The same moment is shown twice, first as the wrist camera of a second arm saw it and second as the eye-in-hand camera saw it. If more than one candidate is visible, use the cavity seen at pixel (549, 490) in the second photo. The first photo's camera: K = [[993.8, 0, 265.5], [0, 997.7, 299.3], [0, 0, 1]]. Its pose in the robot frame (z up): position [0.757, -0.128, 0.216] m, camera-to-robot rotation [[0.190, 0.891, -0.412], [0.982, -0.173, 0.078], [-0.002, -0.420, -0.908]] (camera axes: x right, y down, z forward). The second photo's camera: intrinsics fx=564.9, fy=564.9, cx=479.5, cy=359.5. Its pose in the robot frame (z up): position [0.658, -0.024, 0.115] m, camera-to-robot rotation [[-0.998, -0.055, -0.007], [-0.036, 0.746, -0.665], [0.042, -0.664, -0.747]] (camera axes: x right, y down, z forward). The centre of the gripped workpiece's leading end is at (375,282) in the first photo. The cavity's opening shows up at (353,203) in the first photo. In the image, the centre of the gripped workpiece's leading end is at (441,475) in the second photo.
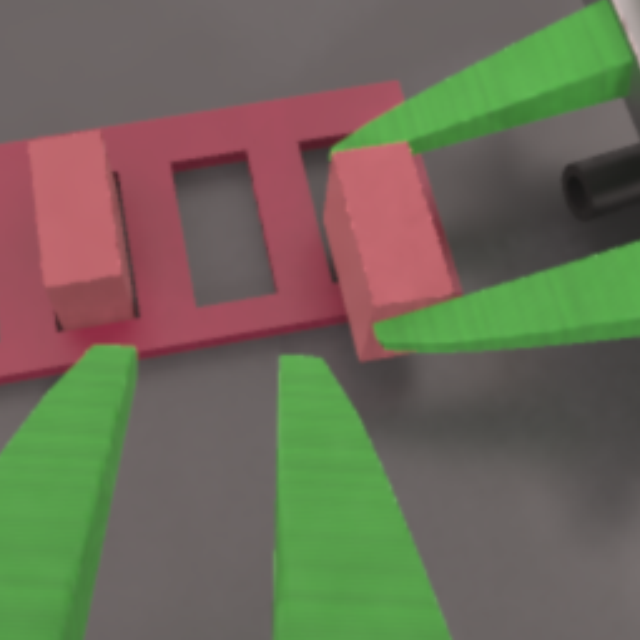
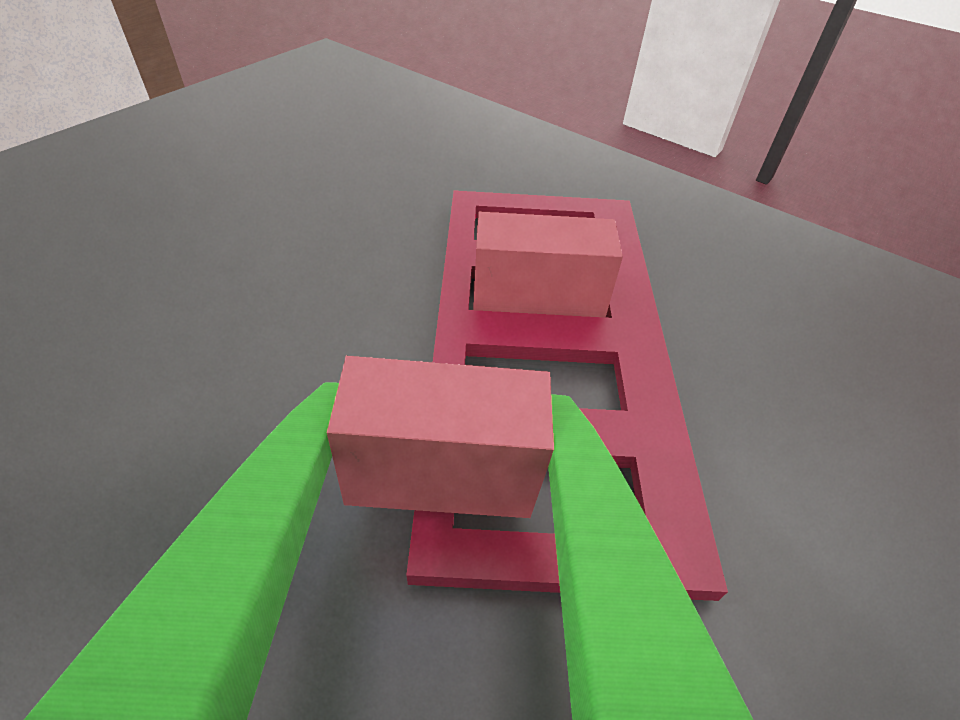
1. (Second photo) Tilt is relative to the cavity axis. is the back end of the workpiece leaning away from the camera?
no
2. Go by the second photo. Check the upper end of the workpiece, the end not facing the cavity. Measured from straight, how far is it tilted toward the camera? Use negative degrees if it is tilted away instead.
2°
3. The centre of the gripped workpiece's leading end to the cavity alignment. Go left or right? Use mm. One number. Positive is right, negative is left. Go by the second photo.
+23.1
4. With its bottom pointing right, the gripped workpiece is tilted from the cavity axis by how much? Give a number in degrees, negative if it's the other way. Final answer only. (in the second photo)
-2
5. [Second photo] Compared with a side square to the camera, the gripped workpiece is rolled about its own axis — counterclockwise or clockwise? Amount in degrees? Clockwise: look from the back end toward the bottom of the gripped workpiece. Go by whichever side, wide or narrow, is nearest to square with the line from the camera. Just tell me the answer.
clockwise, 2°
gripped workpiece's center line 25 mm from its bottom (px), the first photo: (390,225)
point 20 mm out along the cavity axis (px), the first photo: (360,158)
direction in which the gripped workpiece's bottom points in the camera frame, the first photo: [-0.02, 0.46, 0.89]
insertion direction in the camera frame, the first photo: [0.00, 0.42, 0.91]
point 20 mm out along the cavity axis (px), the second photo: (563,438)
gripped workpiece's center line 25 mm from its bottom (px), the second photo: (444,406)
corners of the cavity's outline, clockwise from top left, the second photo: (458,447), (635,456), (649,538), (452,528)
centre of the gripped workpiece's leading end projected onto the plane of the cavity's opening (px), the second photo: (441,483)
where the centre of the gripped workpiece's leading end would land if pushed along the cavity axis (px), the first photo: (374,289)
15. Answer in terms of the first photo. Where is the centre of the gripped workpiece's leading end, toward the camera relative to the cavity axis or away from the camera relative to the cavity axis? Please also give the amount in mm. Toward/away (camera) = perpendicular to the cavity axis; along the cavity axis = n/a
toward, 21.5 mm
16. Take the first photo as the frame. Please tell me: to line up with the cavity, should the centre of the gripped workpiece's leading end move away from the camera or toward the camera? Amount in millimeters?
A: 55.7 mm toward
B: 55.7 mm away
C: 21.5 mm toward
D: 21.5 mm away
D
